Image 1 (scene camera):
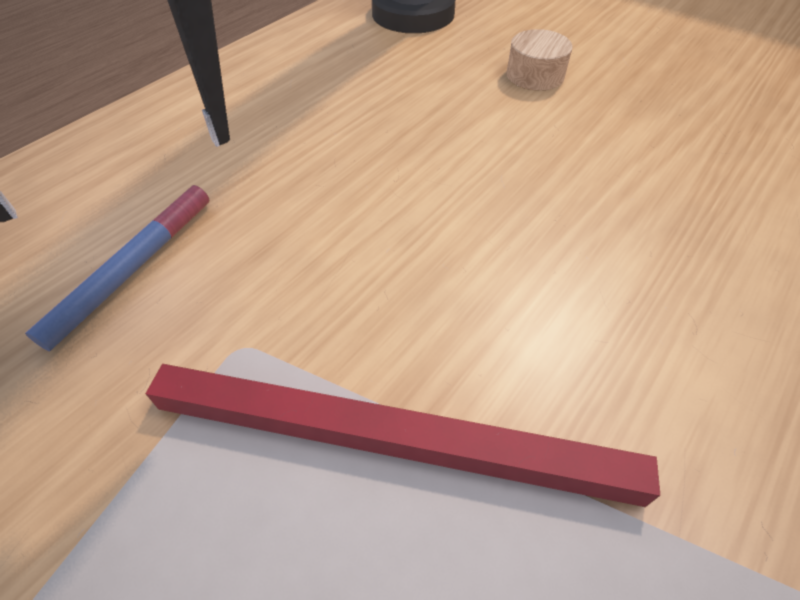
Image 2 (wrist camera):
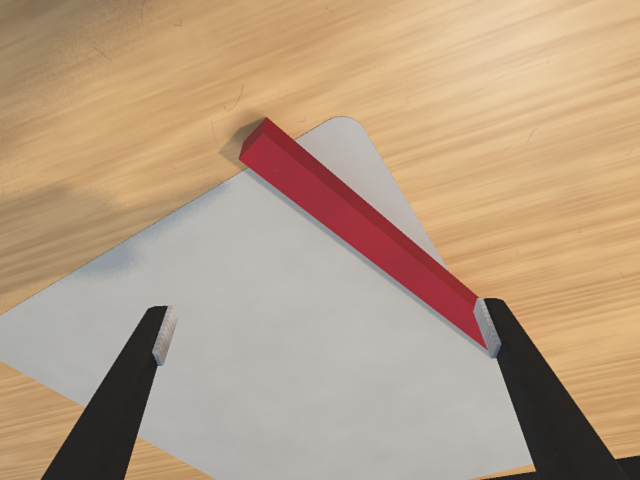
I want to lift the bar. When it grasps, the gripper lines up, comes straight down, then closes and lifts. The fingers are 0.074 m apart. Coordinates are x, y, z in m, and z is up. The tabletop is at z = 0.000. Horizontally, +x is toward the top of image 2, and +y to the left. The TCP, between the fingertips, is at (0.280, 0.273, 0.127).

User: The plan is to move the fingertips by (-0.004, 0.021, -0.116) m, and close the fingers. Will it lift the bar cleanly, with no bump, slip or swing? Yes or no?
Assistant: No

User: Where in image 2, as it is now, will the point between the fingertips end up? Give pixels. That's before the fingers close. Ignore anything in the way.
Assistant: (275, 124)
